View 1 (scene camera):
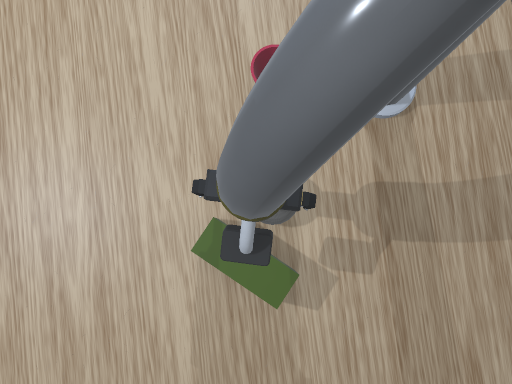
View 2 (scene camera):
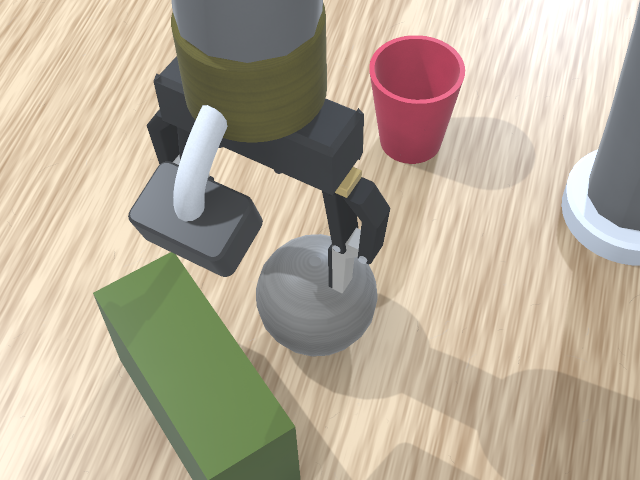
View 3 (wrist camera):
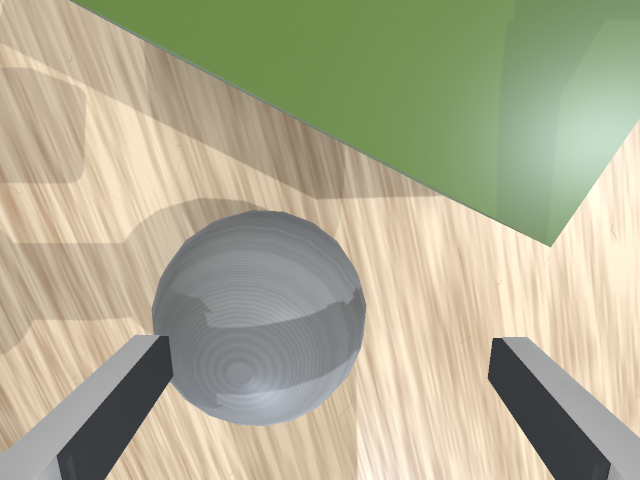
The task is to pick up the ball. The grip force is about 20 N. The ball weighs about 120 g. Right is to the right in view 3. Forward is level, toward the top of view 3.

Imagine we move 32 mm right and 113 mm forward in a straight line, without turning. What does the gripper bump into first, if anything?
The block
